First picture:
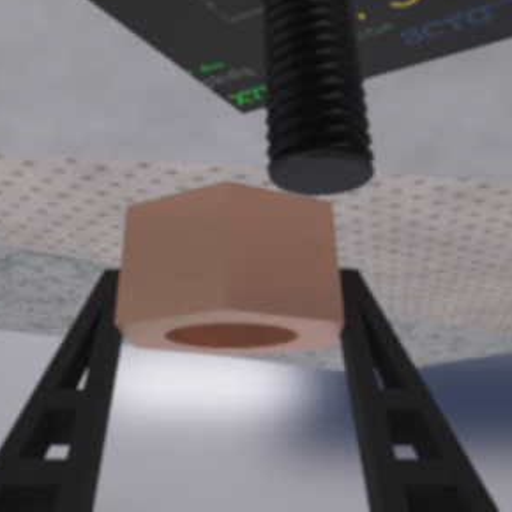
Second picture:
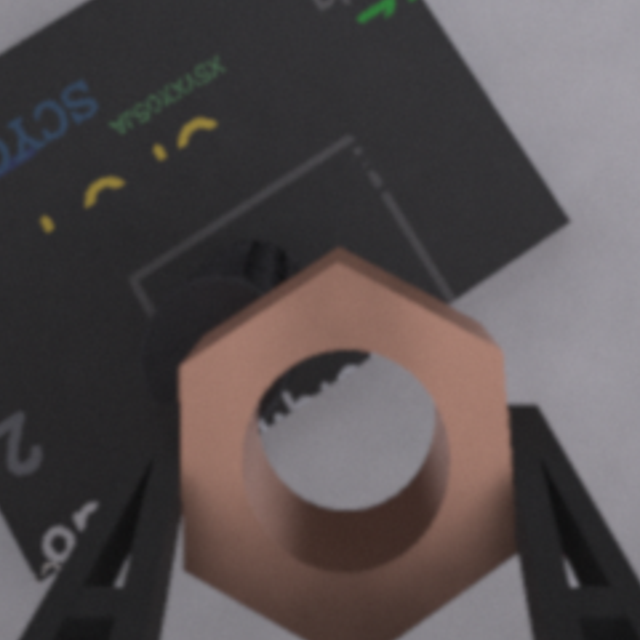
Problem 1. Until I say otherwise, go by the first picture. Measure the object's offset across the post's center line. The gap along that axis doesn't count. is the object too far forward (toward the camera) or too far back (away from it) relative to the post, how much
too far forward, 7 mm
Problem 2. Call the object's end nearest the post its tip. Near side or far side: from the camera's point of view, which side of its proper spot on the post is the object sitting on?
Near side
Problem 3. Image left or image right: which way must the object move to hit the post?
Image right
